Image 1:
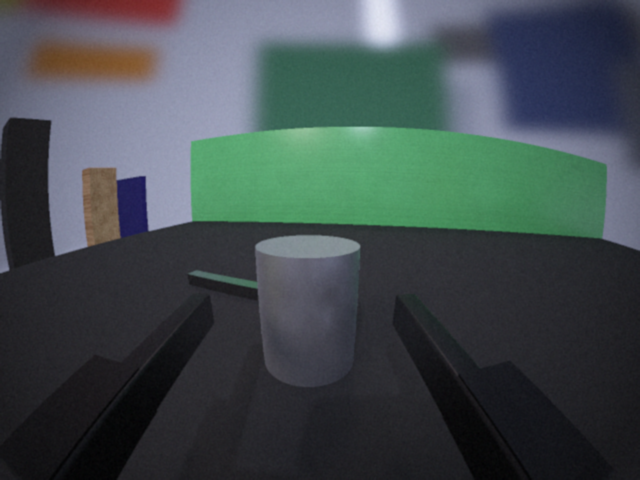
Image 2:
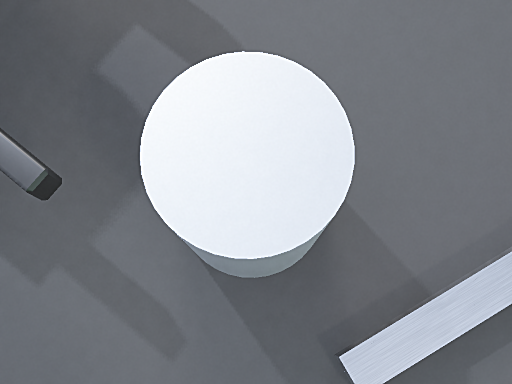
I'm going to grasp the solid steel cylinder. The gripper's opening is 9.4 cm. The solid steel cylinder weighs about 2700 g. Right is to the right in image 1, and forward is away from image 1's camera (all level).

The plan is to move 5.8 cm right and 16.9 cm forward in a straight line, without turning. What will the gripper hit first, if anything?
The solid steel cylinder
